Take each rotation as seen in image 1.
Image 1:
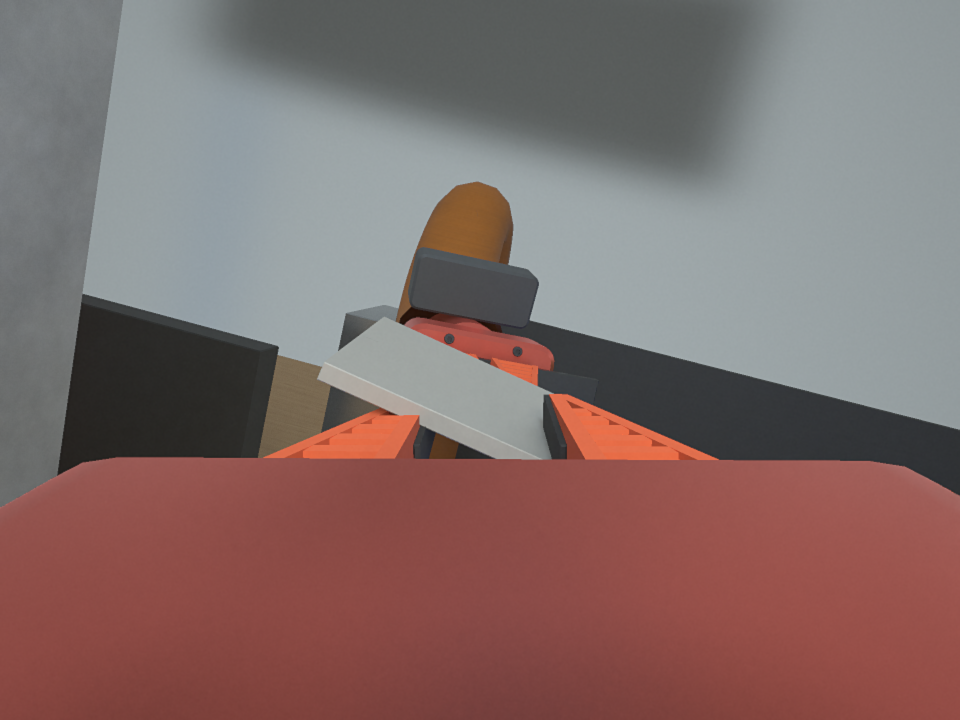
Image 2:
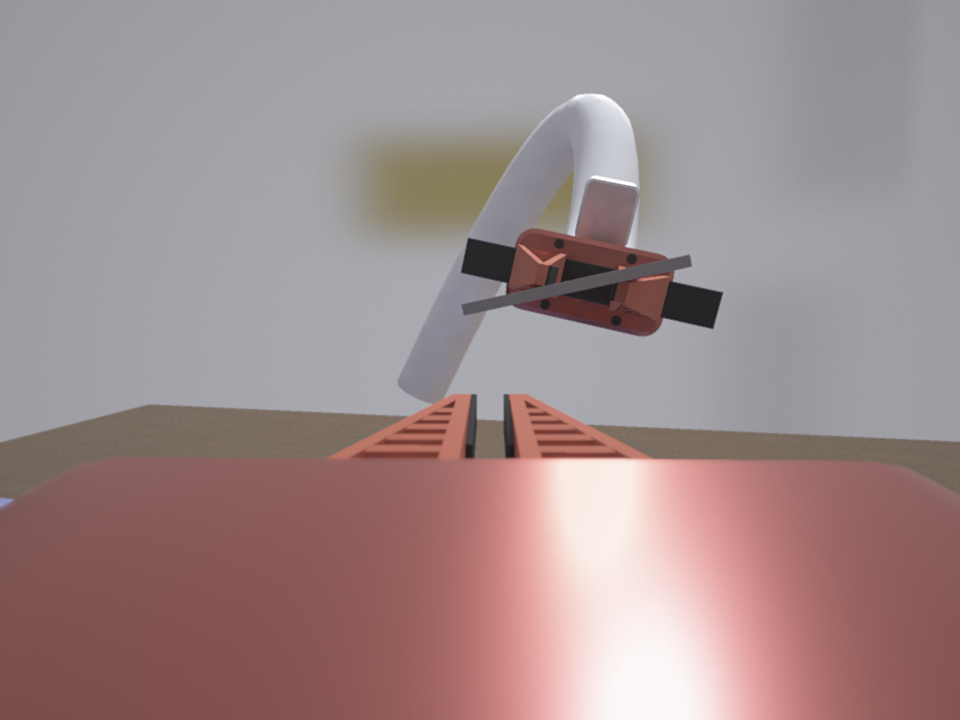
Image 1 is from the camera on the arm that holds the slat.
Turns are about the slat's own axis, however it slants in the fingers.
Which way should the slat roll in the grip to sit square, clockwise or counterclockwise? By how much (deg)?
counterclockwise, 25 deg
